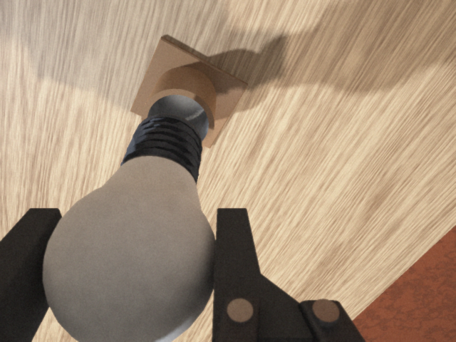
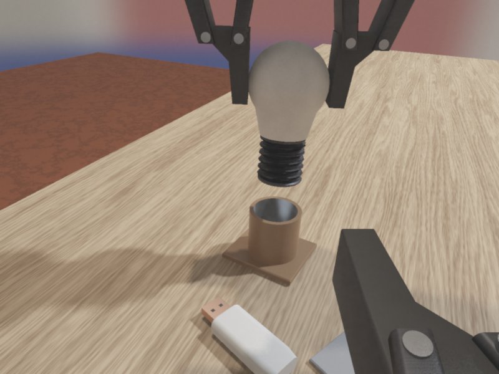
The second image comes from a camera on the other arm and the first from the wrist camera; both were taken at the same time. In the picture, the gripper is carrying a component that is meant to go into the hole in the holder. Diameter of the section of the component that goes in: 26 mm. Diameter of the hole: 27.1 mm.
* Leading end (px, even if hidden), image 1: (169, 141)
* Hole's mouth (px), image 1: (178, 123)
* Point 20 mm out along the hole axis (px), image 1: (171, 146)
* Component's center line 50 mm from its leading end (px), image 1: (139, 251)
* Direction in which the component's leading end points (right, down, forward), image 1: [0.02, -0.64, 0.76]
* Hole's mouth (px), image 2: (275, 209)
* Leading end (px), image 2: (279, 179)
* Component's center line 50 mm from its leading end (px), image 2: (287, 90)
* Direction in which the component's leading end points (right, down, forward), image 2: [-0.06, 0.92, 0.39]
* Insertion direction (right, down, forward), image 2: [-0.04, 0.87, 0.49]
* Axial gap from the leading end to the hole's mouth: 0.023 m
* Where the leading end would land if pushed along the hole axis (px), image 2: (276, 213)
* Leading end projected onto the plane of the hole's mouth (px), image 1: (176, 114)
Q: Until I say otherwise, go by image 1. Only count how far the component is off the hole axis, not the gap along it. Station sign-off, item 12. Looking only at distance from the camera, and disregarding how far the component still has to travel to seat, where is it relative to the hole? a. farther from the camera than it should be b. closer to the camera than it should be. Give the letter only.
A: b
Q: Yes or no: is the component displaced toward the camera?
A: Yes
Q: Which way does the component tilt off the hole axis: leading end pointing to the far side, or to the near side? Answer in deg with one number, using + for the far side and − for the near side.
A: -5.9
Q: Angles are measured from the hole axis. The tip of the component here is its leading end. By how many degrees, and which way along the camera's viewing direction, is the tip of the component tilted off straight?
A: 5.9° toward the camera
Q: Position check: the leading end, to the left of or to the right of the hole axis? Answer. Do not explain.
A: Left
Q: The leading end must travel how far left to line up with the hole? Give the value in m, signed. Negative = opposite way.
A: -0.002
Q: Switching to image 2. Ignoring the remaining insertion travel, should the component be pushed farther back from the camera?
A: Yes.
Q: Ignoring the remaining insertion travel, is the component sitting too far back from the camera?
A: No.
